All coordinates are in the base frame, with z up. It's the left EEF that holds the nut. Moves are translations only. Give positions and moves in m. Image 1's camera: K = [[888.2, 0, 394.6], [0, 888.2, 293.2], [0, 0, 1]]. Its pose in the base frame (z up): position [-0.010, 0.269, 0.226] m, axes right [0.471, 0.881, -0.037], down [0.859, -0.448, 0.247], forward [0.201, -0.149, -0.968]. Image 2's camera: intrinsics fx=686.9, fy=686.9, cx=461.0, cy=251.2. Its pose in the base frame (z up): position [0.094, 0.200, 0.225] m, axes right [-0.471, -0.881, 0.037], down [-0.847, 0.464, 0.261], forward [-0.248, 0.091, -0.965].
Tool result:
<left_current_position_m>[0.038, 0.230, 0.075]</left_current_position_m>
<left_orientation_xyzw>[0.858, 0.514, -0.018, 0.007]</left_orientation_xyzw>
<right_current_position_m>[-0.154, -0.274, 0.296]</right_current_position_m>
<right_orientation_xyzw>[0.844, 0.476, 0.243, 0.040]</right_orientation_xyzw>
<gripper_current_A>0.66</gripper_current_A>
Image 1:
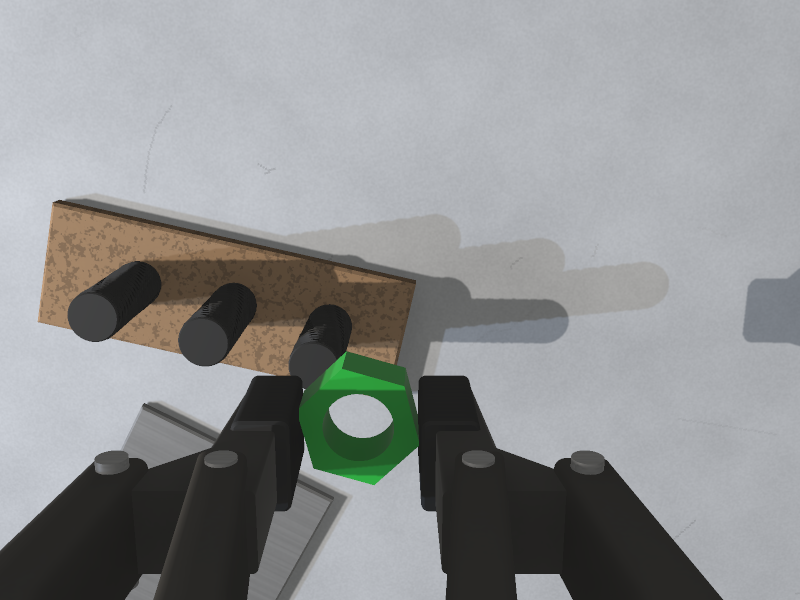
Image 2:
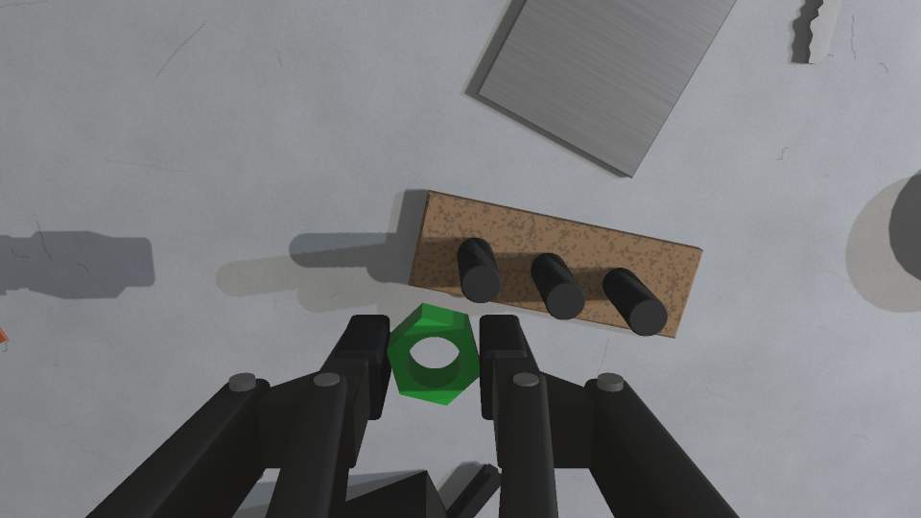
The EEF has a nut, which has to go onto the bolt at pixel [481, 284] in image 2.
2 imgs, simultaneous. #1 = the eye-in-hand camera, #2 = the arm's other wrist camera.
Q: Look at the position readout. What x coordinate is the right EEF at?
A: -0.154

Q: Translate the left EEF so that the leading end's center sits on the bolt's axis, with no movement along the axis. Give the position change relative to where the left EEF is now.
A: [-0.003, -0.014, 0.000]

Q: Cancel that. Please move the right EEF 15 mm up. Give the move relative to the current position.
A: [0.000, 0.000, 0.015]
